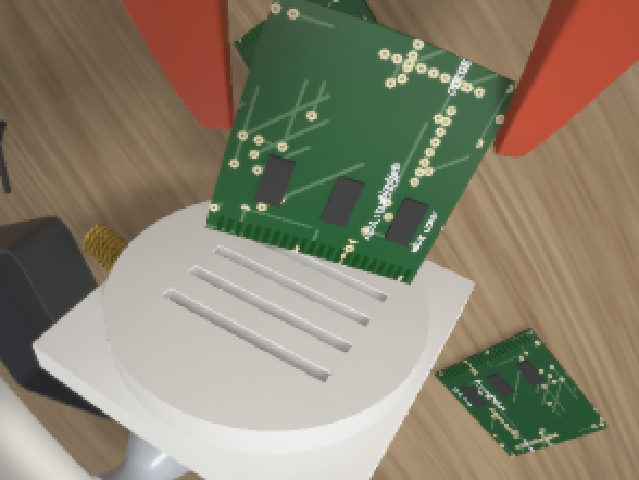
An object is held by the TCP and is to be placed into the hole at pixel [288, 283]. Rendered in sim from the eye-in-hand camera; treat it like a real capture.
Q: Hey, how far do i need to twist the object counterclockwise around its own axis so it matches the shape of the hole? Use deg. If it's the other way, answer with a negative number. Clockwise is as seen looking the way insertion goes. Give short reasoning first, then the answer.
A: Across its leading end, its midline runs from [207, 226] to [407, 282]
Matched to the hole, that would run from [226, 203] to [401, 311]
So it's rolled about 28° counterclockwise
=> -28
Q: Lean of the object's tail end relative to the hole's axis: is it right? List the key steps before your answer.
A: Leading end at [310, 254]
50 mm back along its center line: [405, 38]
If it were straight, that would be at [349, 28]
The difference has a component of 58.2 px right
At about 5.93 px/mm, that's 58.2 / 5.93 = 9.8 mm
Its tail end leans asin(9.8 / 50) = 11° that way, so its leading end points left
=> Yes
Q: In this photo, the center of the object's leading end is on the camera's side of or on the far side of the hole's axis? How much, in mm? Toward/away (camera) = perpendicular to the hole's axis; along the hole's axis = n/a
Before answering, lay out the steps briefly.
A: Leading end at [310, 254], hole at [288, 283]
Gap along the axis ≈ 25.1 mm
Pushed straight in, it lands at [299, 332]
Its miss has a component of 47.2 px towards the camera
Scale that way ≈ 2.75 px/mm
Offset = 47.2 / 2.75 = 17.2 mm
=> 17.2 mm to the camera's side
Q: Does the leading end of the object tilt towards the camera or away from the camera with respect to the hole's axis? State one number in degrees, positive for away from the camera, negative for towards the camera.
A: -4
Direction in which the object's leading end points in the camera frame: [-0.37, 0.67, 0.65]
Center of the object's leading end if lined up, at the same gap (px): [297, 206]
